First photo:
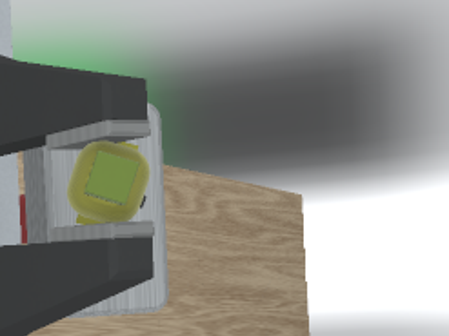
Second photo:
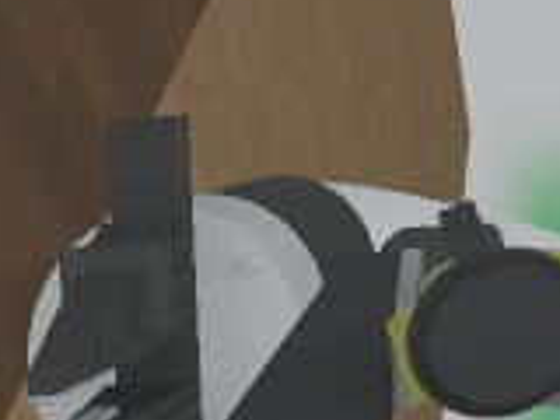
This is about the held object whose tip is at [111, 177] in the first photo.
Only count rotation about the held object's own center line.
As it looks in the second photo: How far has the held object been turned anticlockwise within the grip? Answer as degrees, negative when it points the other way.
20.7

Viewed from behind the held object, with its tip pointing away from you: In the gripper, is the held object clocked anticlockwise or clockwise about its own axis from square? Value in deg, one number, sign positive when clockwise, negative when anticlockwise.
-20.7
